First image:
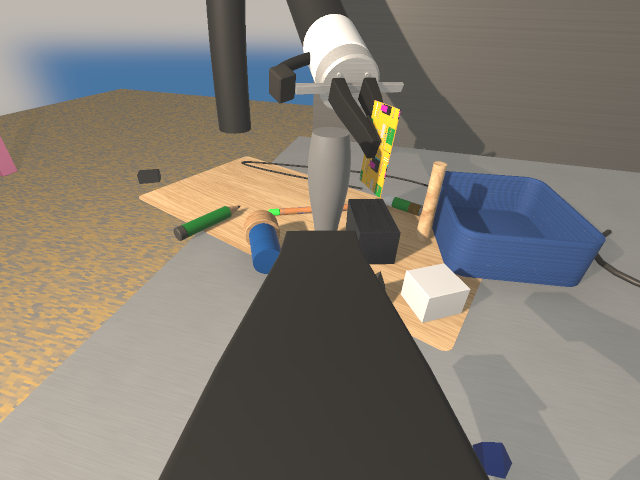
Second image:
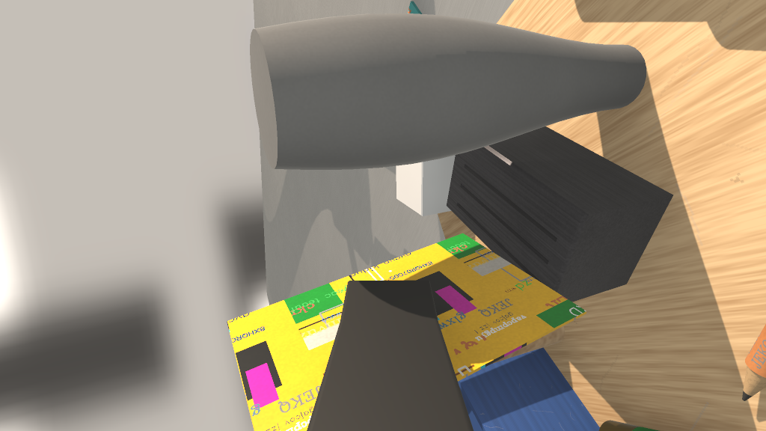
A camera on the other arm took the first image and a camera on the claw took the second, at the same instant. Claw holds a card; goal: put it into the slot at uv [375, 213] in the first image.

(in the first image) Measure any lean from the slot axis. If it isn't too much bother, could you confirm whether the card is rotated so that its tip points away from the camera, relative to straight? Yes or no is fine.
No
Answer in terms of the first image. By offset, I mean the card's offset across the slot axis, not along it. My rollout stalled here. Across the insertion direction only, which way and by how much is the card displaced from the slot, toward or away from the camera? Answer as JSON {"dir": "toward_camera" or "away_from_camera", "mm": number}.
{"dir": "away_from_camera", "mm": 26}
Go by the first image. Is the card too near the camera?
No
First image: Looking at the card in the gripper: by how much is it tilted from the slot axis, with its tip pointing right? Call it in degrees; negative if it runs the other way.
-4
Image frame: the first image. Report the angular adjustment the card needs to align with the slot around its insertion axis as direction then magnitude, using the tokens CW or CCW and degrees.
CW 11
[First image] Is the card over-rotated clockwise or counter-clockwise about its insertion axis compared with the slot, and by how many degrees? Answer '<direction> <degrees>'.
counter-clockwise 11
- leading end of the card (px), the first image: (369, 188)
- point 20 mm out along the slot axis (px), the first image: (378, 195)
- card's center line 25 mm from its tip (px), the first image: (373, 166)
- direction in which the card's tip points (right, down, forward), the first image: [-0.12, 0.87, 0.48]
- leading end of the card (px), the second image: (514, 266)
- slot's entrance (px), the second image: (498, 218)
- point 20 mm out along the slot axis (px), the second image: (454, 228)
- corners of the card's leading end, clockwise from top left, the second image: (465, 234), (582, 308), (582, 310), (465, 236)
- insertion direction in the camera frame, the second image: [0.92, -0.17, 0.37]
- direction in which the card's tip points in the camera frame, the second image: [0.89, -0.29, 0.36]
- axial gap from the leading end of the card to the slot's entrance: 15 mm
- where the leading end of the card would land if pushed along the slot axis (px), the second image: (551, 256)
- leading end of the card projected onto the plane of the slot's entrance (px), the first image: (367, 200)
